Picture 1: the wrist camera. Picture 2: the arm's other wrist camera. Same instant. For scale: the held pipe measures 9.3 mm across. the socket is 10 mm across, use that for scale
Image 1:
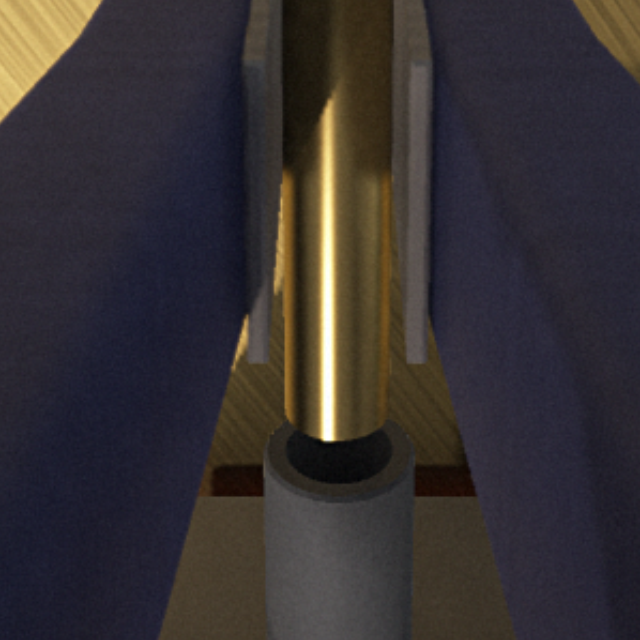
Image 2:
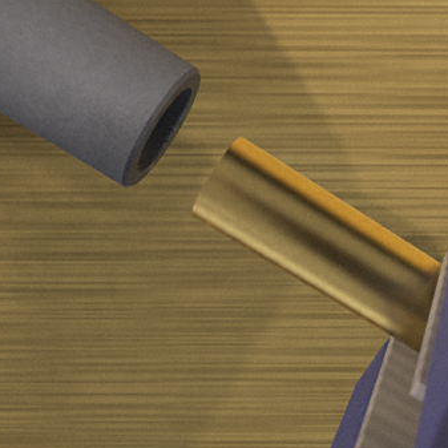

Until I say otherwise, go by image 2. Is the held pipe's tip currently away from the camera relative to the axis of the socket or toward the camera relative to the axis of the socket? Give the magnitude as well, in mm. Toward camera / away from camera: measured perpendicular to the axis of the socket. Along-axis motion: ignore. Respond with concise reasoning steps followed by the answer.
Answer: Image 2: leading end at (217, 176), socket at (164, 130)
Image 1: leading end at (337, 407), socket at (339, 448)
Let g be the gap along the axis, d the offset away from image 2's camera, and s the offset downward in image 2
s ≈ 1.2 mm
In image 2 it looks 6.2 mm out along the axis: 0.98 g + 0.18 d = 6.2
In image 1 it looks 3.4 mm out along the axis: 0.8 g + 0.55 d - 0.22 s = 3.4
Solving: g = 7.0 mm, d = -3.5 mm
Answer: 3.5 mm toward
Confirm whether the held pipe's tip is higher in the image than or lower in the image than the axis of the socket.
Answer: lower
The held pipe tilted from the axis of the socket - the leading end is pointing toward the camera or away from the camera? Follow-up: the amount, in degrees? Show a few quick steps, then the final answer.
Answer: Leading end at (217, 176)
20 mm back along its center line: (390, 283)
If it were straight, that would be at (390, 283)
The difference has a component of 0.0 px toward the camera
At about 0.78 px/mm, that's 0.0 / 0.78 = 0.0 mm
Its back end leans asin(0.0 / 20) = 0° that way
Answer: 0°
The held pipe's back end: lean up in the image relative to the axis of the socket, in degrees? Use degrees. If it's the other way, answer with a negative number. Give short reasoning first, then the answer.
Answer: Leading end at (217, 176)
20 mm back along its center line: (390, 283)
If it were straight, that would be at (390, 283)
The difference has a component of 0.0 px down in the image
At about 9.52 px/mm, that's 0.0 / 9.52 = 0.0 mm
Its back end leans asin(0.0 / 20) = 0° that way
Answer: 0
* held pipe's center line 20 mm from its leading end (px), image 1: (337, 205)
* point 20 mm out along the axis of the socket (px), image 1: (339, 256)
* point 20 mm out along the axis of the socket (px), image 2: (338, 238)
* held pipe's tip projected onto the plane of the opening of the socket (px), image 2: (152, 136)
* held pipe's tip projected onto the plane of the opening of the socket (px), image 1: (337, 473)
